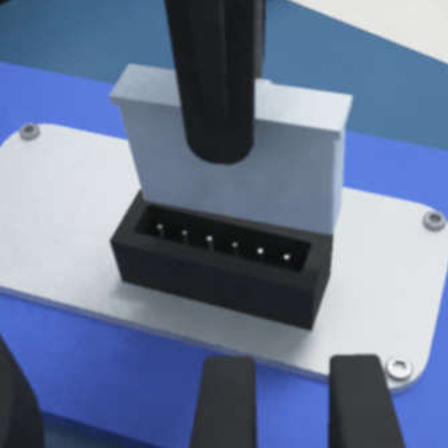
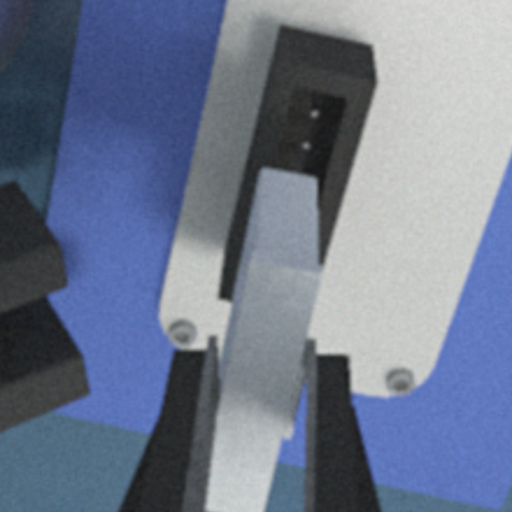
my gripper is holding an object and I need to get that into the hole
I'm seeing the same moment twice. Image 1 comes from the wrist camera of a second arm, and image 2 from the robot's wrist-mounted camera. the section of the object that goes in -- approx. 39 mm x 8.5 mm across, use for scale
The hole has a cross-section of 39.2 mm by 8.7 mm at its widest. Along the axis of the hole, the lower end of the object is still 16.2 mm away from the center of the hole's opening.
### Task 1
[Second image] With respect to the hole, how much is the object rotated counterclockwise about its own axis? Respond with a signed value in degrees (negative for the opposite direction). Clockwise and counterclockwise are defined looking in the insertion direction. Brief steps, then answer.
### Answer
Across its leading end, its midline runs from [237, 277] to [291, 287]
Matched to the hole, that would run from [237, 276] to [291, 288]
So it's rolled about 2° counterclockwise
Final answer: 2
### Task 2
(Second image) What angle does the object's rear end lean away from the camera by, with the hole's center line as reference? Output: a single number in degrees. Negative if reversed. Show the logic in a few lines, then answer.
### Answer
If it were straight, the object would be seen about 35° from end-on
It's seen about 34° from end-on
Its rear end leans 35 - 34 = 1° towards the camera, so its leading end points away from the camera
Final answer: -1
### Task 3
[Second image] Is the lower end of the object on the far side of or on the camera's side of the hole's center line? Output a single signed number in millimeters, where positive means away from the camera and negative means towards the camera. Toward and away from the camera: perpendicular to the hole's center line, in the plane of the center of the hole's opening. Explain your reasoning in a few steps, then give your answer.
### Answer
The second image: leading end at [264, 282], hole at [293, 196]
The first image: leading end at [241, 202], hole at [221, 237]
Let g be the gap along the axis, d the offset away from the second image's camera, and s the offset to the right in the second image
s ≈ -3.8 mm
In the second image it looks 13.3 mm out along the axis: 0.51 g + 0.86 d + 0.02 s = 13.3
In the first image it looks 6.4 mm out along the axis: 0.64 g - 0.2 d + 0.74 s = 6.4
Solving: g = 16.2 mm, d = 5.9 mm
Final answer: 5.9
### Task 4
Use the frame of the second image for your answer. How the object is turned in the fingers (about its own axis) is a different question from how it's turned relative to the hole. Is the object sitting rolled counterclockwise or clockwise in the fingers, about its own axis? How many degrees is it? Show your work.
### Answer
Across its leading end, its midline runs from [237, 277] to [291, 287]
Square in the fingers, that would run from [236, 281] to [292, 283]
So it's rolled about 11° clockwise
Final answer: 11 degrees clockwise
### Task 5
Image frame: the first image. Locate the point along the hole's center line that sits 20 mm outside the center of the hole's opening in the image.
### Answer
[214, 173]
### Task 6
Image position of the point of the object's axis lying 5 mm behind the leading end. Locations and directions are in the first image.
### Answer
[239, 184]
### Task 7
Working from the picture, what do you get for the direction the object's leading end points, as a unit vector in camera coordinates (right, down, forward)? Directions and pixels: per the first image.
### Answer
[0.05, 0.61, 0.79]
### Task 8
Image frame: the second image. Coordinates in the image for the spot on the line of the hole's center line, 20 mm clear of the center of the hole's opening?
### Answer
[290, 266]
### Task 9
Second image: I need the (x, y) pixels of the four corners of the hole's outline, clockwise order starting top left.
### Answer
[294, 86], [348, 98], [292, 297], [242, 286]
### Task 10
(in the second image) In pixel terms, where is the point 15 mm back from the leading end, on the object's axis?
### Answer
[260, 342]
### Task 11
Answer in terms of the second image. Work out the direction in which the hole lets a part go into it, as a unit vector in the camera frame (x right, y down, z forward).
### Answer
[0.07, -0.38, 0.92]
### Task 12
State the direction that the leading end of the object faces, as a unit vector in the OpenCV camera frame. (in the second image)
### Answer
[0.07, -0.35, 0.93]
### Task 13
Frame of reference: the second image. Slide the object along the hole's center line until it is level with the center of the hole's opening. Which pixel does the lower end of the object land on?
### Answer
[268, 225]
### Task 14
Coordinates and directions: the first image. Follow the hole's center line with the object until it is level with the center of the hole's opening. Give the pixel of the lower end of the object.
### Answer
[245, 253]
